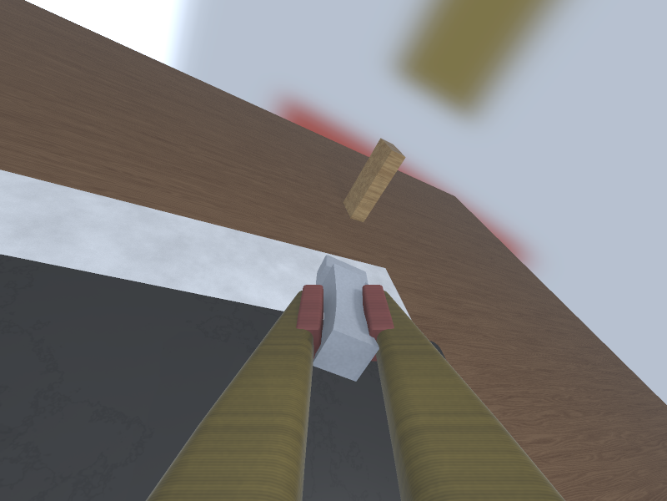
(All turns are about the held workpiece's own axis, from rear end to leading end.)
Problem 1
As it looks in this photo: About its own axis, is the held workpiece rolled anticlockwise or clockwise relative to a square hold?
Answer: clockwise
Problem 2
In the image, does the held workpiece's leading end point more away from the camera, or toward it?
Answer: away
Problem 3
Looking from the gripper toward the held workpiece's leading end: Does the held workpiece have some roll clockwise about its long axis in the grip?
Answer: yes
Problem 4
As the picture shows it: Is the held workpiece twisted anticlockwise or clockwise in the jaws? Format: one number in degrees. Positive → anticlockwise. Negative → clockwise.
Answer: -26
